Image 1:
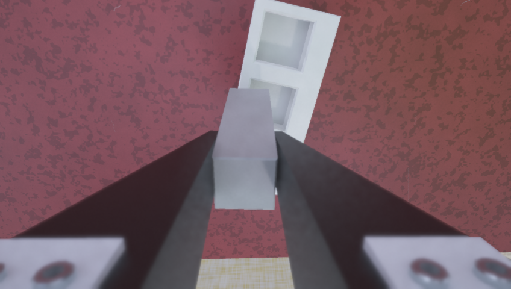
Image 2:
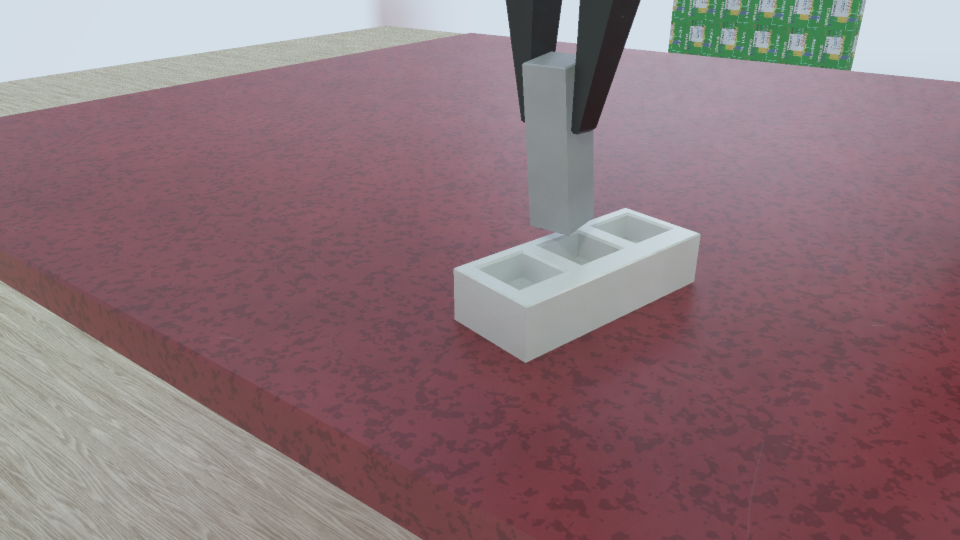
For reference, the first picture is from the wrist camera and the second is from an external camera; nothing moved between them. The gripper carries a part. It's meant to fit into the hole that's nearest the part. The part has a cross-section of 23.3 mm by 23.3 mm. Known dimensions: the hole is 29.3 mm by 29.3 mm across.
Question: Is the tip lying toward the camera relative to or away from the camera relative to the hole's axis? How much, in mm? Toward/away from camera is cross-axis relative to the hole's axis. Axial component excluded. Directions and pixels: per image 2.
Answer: 8.6 mm away

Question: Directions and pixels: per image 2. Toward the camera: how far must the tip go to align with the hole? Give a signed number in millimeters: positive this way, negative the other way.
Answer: 8.6
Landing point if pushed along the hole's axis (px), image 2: (561, 238)

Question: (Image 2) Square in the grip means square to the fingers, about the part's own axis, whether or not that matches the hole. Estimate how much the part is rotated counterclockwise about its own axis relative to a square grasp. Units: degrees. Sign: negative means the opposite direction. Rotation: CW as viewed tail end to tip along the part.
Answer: 0

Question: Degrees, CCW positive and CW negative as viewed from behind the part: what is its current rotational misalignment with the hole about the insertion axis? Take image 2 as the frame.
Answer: 11°

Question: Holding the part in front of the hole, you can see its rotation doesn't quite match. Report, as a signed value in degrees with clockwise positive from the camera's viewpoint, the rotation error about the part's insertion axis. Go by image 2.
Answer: -11 degrees
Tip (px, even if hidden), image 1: (249, 106)

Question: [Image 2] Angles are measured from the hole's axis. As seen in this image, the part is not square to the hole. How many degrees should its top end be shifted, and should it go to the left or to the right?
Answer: 4 degrees, to the right
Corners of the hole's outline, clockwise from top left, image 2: (538, 245), (578, 230), (621, 247), (581, 263)
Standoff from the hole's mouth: 9.2 mm
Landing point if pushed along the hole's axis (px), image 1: (249, 102)
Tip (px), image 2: (562, 222)
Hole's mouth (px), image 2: (580, 246)
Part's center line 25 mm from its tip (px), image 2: (560, 176)
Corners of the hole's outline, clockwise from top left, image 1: (251, 79), (296, 89), (285, 131), (242, 123)

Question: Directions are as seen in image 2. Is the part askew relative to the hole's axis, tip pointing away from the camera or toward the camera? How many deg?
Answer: 5 deg away

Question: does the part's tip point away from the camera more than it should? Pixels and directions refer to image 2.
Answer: yes
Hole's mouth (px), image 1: (268, 106)
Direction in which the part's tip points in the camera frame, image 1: [0.00, -0.47, 0.88]
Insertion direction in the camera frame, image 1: [-0.02, -0.37, 0.93]
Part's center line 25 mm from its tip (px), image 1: (248, 122)

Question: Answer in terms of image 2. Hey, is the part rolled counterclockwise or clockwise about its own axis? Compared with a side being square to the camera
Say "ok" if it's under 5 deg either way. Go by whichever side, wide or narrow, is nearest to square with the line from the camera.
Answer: Clockwise
